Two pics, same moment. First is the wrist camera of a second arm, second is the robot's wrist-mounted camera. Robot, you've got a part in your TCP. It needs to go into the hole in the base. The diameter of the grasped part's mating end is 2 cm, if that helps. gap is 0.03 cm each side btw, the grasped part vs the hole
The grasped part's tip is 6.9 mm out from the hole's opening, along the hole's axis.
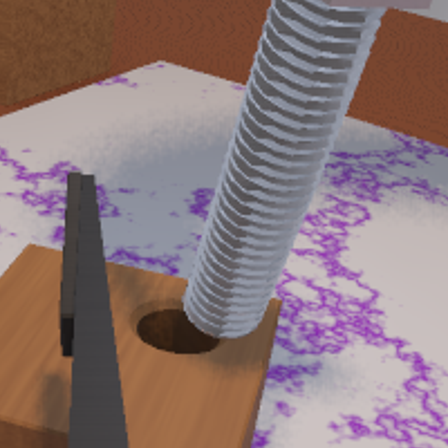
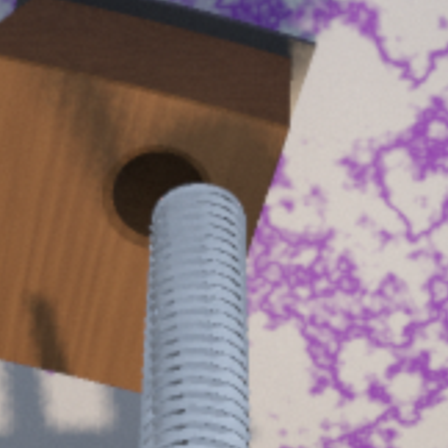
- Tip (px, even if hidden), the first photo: (222, 307)
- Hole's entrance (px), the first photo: (179, 325)
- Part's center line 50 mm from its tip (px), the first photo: (275, 158)
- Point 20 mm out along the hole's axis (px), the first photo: (190, 253)
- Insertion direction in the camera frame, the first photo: [-0.09, 0.91, 0.40]
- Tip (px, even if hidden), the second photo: (198, 216)
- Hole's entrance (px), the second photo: (157, 198)
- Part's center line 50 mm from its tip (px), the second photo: (195, 400)
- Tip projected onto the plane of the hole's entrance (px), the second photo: (201, 205)
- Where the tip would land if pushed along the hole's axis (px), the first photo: (218, 331)
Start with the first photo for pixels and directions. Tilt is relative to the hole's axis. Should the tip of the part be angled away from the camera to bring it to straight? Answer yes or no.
no
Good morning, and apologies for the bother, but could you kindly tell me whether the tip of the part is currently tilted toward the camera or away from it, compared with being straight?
Away
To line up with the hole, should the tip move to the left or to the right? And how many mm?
Left, 10 mm
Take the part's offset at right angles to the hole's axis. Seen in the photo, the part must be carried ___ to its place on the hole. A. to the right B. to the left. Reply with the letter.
B
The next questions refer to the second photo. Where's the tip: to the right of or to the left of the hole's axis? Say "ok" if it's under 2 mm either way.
Right
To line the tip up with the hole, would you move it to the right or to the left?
Left
